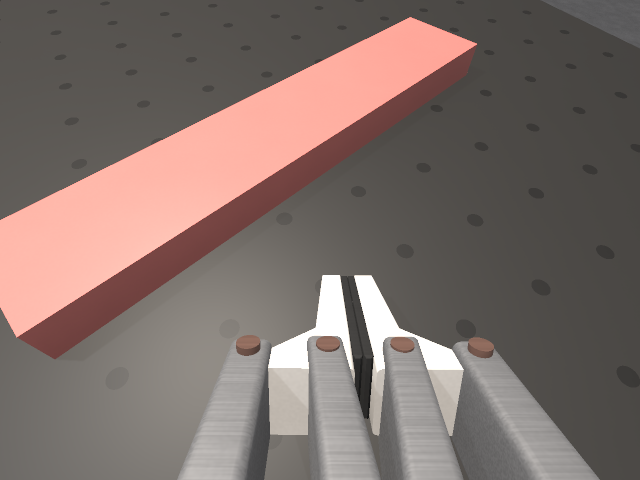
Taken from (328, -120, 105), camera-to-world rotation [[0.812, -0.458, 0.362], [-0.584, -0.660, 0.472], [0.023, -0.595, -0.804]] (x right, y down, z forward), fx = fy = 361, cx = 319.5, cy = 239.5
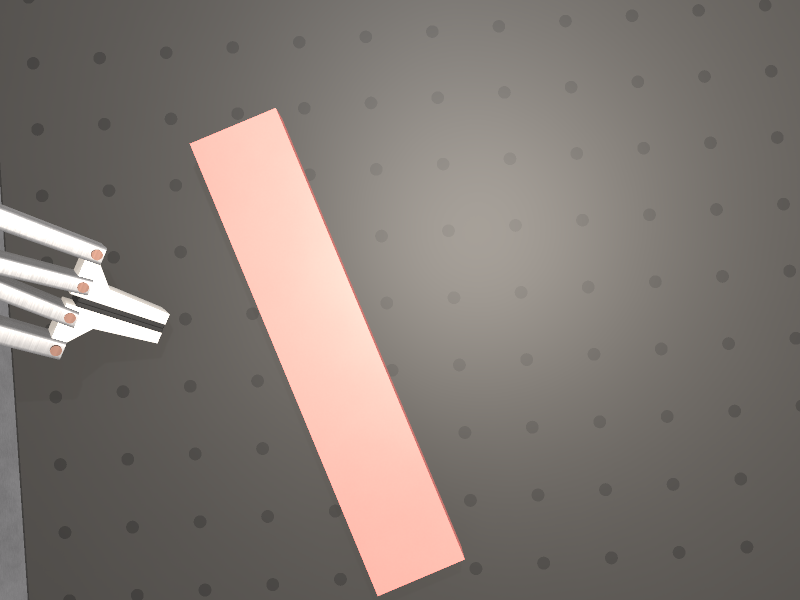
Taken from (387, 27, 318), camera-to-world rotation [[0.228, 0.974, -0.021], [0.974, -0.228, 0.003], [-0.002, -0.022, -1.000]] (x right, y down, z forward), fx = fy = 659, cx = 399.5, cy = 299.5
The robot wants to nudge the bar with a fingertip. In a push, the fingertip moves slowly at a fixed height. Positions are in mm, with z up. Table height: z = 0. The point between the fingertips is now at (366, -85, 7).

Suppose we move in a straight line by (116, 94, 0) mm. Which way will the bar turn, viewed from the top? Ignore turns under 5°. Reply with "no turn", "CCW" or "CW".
CCW
